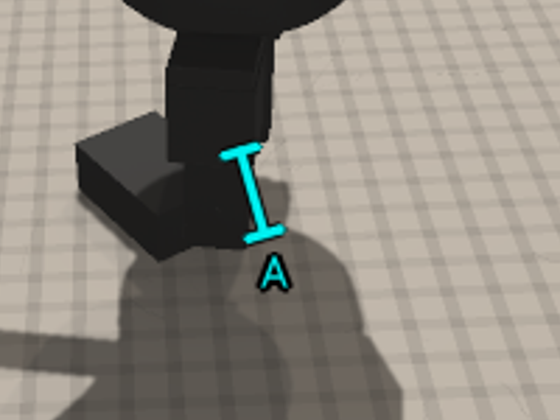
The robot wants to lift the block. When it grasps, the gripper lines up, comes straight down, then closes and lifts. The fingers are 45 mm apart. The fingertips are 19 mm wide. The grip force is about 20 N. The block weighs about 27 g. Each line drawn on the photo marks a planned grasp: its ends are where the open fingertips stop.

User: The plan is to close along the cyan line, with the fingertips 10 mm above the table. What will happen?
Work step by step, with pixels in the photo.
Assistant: Open fingertips: (240, 151) and (264, 234)
Way in: clear.
The fingers overlap it by 9 mm from their tips.
They only catch its edge, so the first finger pushes it aside.
Answer: A finger catches its edge, and pushes it aside.
